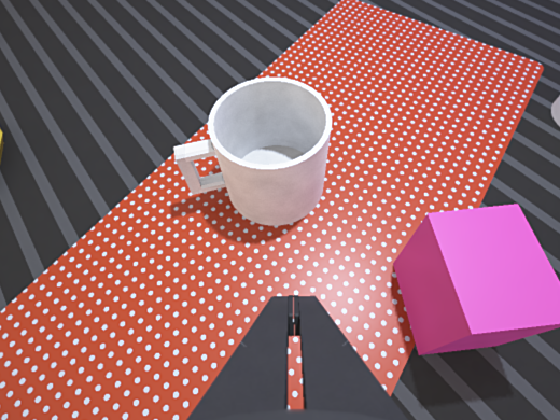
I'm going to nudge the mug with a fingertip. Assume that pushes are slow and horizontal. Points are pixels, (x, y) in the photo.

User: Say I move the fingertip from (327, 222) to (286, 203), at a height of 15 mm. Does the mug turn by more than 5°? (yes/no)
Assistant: yes
